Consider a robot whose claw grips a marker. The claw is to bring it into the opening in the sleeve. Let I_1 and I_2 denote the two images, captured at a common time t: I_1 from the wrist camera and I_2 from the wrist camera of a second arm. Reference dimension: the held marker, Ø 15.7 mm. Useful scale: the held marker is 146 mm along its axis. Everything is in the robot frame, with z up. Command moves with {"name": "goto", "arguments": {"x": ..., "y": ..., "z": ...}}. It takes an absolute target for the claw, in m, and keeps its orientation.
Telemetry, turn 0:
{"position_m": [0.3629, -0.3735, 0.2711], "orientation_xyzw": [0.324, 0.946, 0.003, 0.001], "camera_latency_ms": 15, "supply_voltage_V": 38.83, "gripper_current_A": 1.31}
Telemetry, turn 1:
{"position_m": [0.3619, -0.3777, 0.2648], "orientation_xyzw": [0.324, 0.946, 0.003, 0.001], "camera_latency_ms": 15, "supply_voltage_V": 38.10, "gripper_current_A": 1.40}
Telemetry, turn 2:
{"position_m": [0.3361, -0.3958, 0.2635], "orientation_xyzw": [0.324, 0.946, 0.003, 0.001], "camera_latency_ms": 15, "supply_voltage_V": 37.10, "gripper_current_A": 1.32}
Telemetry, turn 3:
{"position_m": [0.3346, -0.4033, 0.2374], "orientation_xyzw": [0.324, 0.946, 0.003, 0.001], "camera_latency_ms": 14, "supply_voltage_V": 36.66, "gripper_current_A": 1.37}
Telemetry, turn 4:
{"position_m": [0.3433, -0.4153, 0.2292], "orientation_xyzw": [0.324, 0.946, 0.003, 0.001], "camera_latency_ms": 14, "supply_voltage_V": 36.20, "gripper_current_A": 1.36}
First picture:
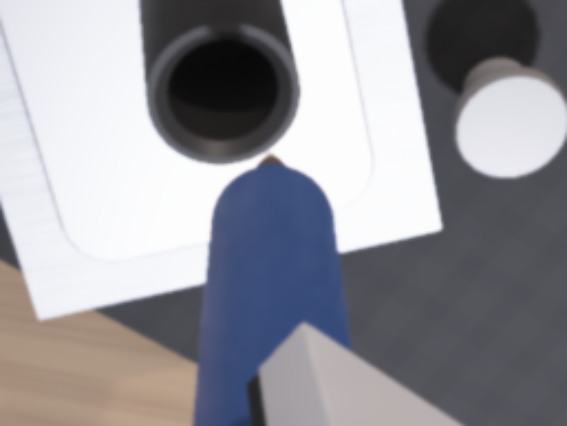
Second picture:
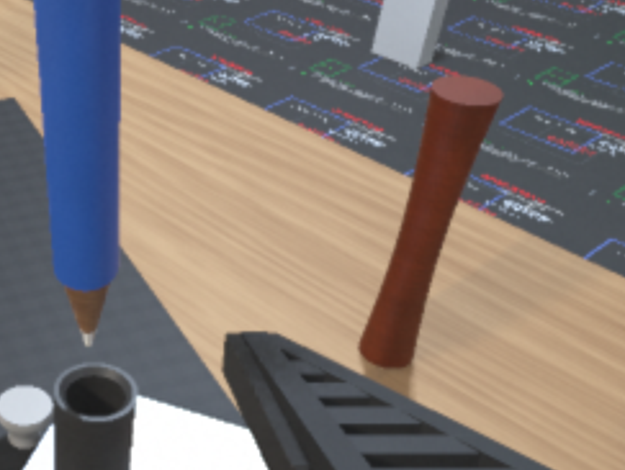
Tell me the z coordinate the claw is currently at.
0.2292
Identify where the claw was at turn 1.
[0.3619, -0.3777, 0.2648]
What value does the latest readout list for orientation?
[0.324, 0.946, 0.003, 0.001]
